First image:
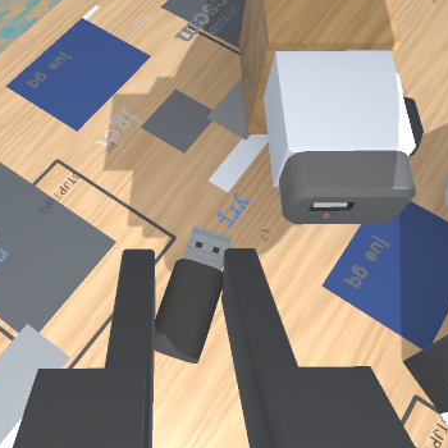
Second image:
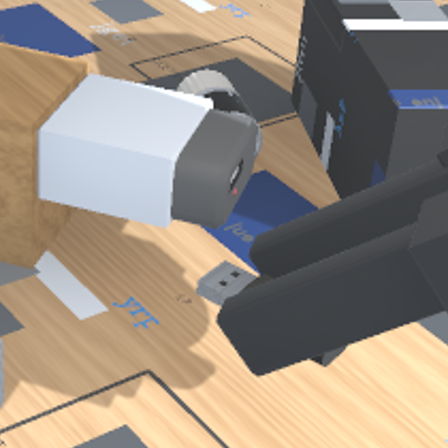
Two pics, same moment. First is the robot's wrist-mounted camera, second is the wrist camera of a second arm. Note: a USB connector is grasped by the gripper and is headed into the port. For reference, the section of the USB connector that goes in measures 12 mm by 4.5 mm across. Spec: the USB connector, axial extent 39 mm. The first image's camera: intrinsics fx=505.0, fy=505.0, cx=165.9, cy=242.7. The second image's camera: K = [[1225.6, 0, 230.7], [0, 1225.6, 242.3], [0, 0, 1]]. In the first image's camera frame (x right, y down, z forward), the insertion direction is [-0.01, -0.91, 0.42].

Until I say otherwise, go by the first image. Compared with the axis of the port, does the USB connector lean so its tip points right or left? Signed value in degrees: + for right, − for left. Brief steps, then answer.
Tip at [212, 234]
30 mm back along its center line: [181, 325]
If it were straight, that would be at [217, 330]
The difference has a component of 34.2 px left
At about 3.49 px/mm, that's 34.2 / 3.49 = 9.8 mm
Its back end leans asin(9.8 / 30) = 19° that way, so its tip points right
So: +19

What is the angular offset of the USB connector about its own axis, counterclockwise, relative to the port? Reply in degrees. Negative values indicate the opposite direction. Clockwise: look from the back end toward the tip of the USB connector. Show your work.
Across its tip, its midline runs from [193, 228] to [231, 239]
Matched to the port, that would run from [193, 228] to [231, 239]
So it's rolled about 0°
So: 0

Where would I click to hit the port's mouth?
[331, 206]

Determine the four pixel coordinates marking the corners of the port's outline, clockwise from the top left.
[312, 202], [355, 202], [350, 210], [307, 211]

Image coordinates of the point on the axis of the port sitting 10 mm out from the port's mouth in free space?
[336, 237]

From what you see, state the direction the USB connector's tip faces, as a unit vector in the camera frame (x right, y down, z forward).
[0.32, -0.87, 0.38]

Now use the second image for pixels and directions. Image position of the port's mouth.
[236, 175]

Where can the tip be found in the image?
[210, 276]

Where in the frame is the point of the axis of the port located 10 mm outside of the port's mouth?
[271, 182]

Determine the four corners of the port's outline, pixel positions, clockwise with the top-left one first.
[243, 156], [241, 171], [229, 193], [231, 178]

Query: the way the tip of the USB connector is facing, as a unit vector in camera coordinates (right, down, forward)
[-0.81, -0.40, 0.42]

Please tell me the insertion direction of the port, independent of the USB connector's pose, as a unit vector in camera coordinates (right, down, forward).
[-0.96, -0.23, 0.18]

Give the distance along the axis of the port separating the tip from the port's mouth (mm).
3.6

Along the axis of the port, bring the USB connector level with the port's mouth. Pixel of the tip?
[196, 273]

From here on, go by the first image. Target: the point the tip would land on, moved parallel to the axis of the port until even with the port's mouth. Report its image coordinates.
[211, 223]

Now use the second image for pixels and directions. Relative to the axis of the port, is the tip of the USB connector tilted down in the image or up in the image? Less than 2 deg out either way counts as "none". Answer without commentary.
up

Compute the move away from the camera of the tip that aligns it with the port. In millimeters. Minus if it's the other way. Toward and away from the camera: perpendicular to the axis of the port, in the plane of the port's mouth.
+22.5

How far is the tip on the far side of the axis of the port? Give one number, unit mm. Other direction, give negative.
-22.5
